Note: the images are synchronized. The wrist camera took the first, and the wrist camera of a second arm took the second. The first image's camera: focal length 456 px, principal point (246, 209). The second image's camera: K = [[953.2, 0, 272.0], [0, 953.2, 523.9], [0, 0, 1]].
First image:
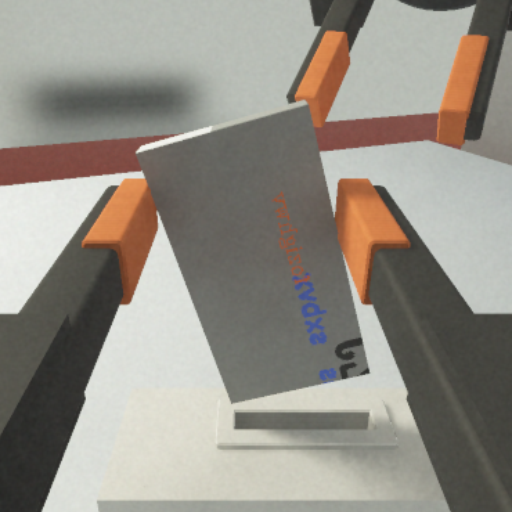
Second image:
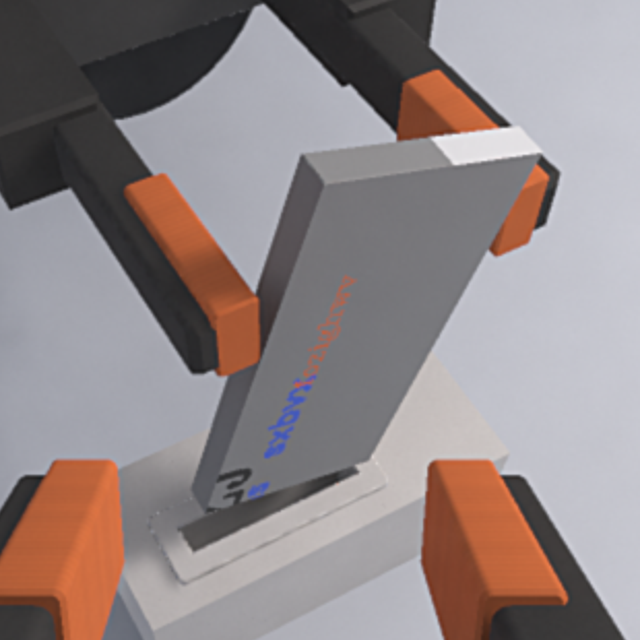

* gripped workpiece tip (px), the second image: (283, 475)
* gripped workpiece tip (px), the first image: (298, 381)
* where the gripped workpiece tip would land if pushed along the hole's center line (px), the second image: (281, 503)
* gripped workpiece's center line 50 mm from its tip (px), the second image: (361, 303)
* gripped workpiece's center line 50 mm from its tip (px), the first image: (254, 236)
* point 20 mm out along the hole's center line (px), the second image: (271, 453)
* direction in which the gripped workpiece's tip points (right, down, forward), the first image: [0.27, 0.89, 0.36]
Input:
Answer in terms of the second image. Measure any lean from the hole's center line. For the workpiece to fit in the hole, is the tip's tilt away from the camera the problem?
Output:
No
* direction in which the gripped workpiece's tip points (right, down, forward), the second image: [-0.26, 0.55, 0.80]
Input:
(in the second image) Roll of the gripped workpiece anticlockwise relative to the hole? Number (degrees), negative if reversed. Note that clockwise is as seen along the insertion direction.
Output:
0
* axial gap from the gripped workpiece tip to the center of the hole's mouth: 13 mm
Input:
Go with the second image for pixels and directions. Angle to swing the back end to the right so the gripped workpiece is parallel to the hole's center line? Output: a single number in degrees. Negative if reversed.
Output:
-13
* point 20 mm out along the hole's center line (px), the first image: (307, 367)
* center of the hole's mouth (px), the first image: (303, 419)
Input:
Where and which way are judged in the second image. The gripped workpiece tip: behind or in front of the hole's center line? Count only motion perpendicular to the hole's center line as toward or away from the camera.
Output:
in front
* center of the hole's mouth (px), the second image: (269, 499)
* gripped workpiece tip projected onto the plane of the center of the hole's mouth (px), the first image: (296, 413)
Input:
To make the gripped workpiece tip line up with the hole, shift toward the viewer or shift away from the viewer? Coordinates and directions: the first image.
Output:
toward
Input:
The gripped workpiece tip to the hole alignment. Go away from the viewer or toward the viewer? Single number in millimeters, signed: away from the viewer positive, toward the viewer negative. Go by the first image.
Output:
-2
